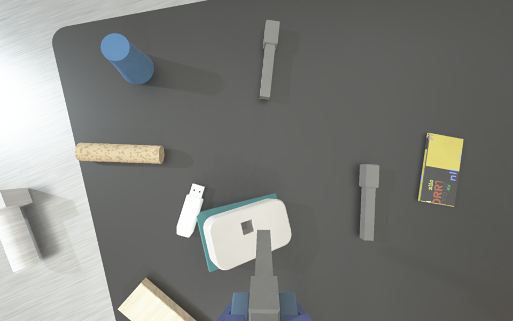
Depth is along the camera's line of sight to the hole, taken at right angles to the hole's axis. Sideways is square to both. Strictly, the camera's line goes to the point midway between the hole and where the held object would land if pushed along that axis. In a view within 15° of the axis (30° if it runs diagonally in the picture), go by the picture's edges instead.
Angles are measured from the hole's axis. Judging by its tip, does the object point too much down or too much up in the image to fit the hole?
up
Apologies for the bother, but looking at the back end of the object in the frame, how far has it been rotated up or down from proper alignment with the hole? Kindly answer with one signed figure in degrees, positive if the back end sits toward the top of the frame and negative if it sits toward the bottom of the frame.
-27°
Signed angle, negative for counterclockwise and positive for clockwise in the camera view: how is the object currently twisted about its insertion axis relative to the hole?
10°
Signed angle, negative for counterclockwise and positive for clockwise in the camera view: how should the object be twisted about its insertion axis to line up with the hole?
-10°
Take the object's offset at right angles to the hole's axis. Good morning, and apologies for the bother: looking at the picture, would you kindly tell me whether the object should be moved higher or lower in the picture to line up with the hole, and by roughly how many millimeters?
Higher, by 2 mm
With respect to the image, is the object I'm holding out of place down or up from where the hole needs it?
down
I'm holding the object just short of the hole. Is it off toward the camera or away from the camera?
It's off toward the camera.
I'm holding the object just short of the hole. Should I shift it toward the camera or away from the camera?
I should shift it away from the camera.
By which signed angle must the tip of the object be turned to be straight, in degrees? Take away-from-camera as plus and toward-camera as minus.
-19°
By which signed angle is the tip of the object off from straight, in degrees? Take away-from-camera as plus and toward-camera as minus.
+19°
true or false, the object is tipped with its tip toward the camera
false
